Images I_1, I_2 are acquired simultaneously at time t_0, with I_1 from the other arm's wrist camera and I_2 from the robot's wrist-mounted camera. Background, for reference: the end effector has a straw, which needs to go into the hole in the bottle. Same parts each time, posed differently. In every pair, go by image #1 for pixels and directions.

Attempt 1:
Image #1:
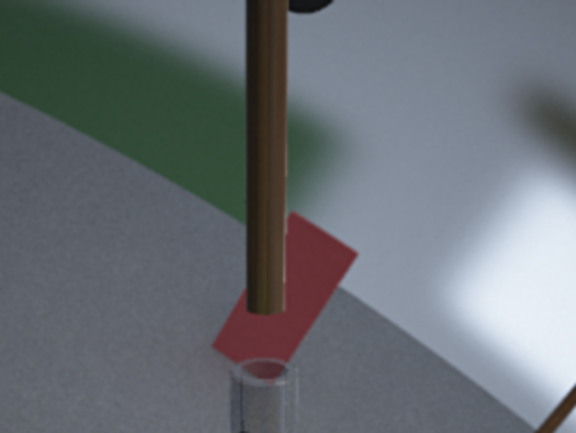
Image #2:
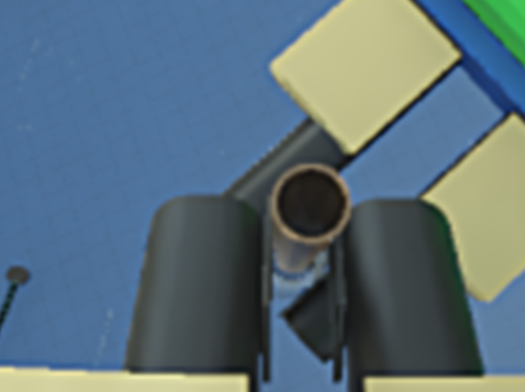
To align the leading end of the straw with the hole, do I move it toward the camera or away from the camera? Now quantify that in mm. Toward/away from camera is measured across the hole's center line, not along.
0.0 mm

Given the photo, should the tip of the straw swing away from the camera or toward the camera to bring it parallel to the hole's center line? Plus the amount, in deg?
0°
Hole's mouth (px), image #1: (264, 369)

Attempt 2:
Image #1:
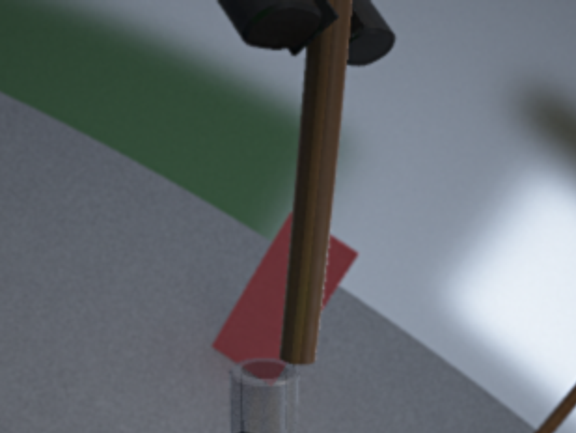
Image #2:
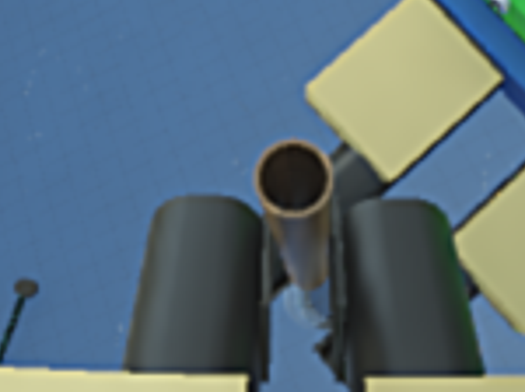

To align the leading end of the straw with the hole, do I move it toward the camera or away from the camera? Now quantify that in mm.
Toward, 0.9 mm

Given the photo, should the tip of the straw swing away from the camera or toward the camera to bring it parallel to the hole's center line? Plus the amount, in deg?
0°
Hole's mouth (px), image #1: (264, 369)
